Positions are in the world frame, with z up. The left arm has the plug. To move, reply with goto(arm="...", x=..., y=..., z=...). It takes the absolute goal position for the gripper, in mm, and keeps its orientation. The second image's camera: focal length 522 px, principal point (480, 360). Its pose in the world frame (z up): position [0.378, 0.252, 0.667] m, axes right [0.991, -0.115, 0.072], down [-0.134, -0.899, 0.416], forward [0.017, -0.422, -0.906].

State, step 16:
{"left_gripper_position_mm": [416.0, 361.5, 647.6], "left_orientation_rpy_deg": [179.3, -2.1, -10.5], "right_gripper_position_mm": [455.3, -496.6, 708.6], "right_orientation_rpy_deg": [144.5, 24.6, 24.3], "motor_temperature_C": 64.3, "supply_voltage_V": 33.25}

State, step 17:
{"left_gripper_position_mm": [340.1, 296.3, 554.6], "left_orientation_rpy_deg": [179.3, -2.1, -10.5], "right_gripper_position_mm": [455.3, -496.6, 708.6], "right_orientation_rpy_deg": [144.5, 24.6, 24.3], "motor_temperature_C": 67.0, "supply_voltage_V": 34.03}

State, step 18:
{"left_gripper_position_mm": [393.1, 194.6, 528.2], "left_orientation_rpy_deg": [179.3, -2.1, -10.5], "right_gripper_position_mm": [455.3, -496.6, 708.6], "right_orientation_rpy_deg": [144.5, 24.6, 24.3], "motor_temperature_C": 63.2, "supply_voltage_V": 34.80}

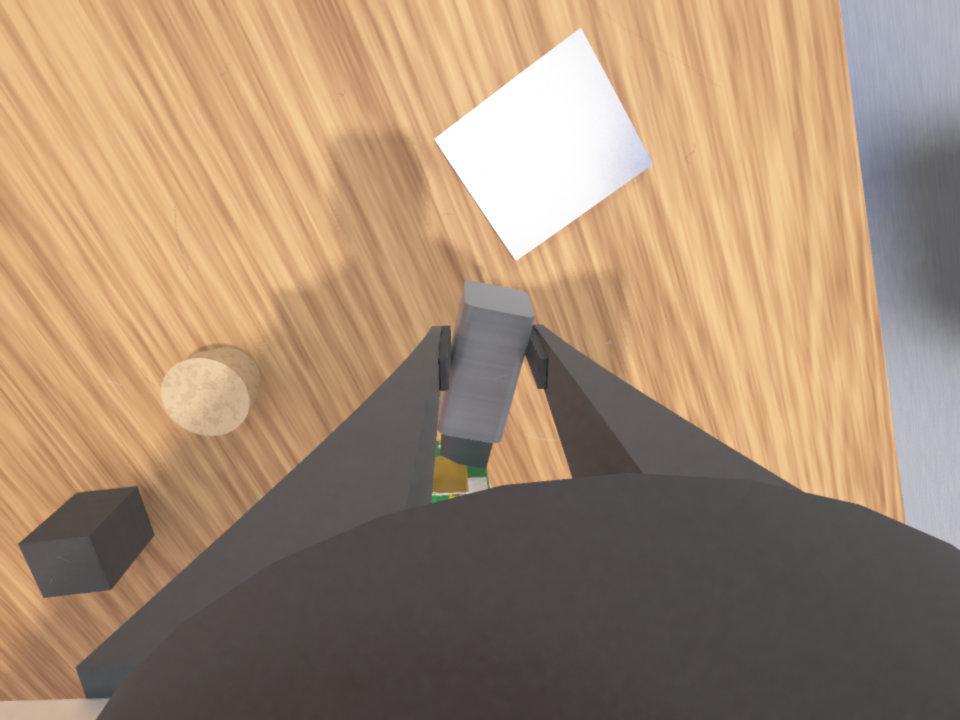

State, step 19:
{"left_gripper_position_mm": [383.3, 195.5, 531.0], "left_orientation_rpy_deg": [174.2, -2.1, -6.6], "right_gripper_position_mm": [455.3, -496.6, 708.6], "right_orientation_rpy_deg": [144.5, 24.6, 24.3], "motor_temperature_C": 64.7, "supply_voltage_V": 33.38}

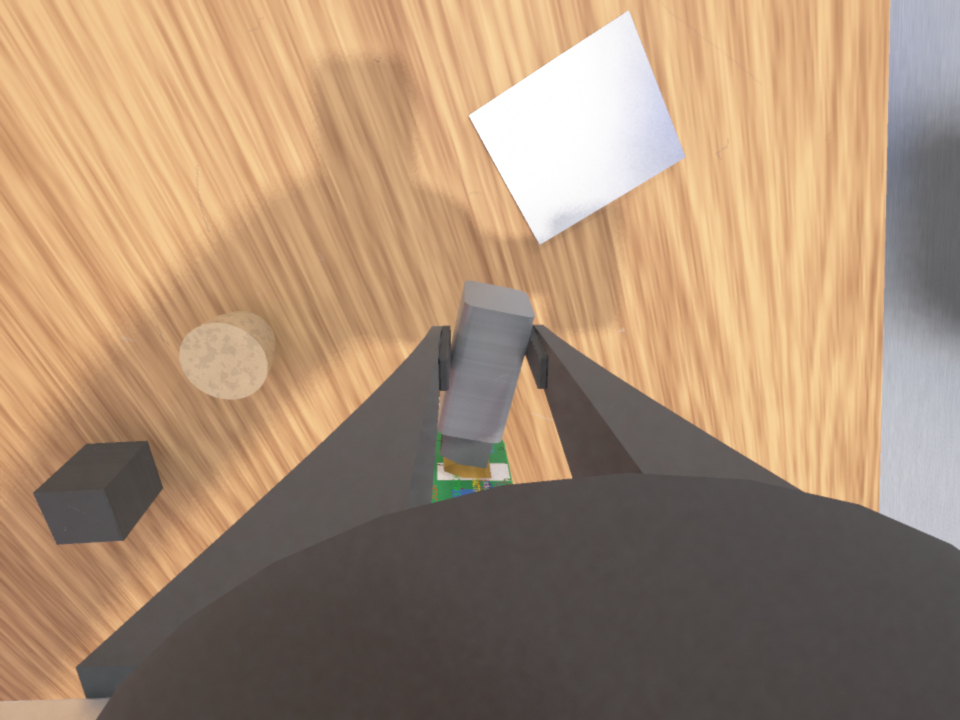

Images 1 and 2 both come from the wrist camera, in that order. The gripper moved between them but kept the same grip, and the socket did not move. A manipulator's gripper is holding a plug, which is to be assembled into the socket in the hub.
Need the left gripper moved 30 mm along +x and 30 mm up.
goto(arm="left", x=413.3, y=195.5, z=561.0)

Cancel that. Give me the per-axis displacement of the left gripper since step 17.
[43.2, -100.8, -23.6]
